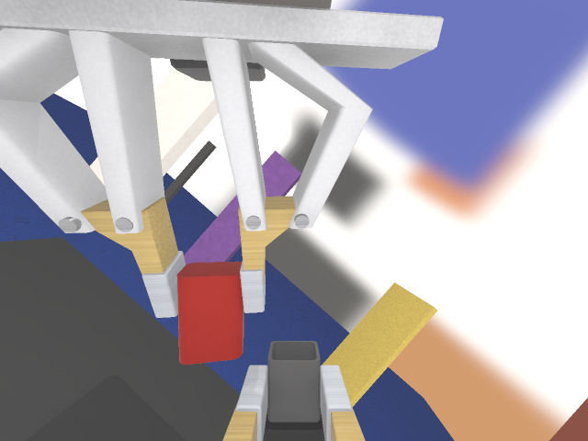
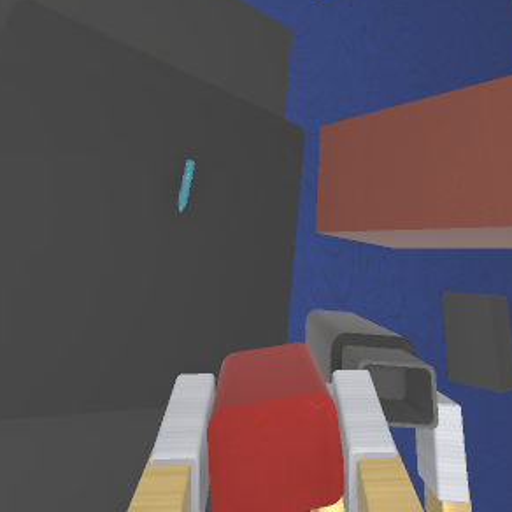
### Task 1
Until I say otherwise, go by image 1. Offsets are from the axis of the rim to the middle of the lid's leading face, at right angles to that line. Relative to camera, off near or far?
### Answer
Far

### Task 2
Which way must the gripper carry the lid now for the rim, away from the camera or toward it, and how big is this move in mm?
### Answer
Toward the camera, 6.4 mm.

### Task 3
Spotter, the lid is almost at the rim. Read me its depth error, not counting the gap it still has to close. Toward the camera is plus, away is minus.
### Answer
-6.4 mm

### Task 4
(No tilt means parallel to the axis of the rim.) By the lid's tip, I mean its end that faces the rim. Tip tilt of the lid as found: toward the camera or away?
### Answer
As found, the tip is tilted 6.0° away from the camera.

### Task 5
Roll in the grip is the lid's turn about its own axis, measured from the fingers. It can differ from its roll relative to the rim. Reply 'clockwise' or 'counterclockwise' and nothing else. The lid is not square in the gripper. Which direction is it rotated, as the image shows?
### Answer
counterclockwise

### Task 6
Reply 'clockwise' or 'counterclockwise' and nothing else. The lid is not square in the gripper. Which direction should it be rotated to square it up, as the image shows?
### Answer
clockwise

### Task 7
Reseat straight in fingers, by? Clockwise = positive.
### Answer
+6.1°

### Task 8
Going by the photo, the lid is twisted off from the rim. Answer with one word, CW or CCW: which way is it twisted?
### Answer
CCW

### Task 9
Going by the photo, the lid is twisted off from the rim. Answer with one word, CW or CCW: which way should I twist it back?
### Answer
CW

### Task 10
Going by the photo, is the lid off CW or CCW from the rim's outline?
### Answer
It's off 11.3° CCW.

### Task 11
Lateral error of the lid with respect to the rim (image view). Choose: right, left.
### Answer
Left
